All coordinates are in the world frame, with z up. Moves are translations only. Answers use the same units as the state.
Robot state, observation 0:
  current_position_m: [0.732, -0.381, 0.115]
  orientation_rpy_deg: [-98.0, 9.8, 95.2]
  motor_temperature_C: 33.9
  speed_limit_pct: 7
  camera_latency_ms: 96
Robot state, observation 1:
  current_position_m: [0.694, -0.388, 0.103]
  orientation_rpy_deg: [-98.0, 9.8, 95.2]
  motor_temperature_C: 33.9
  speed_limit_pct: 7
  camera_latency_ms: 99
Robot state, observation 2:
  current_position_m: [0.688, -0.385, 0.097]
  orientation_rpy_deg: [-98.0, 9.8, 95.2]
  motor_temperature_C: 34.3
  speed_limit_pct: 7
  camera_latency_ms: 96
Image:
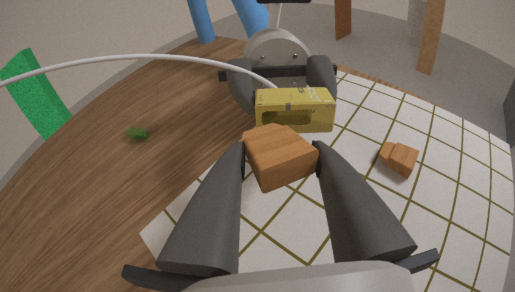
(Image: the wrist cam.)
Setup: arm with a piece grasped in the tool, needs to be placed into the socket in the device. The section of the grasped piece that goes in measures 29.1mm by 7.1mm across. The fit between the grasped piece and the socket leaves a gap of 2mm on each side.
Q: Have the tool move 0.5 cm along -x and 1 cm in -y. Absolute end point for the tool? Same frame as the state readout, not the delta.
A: [0.683, -0.395, 0.097]
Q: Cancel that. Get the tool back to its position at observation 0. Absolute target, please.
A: [0.732, -0.381, 0.115]
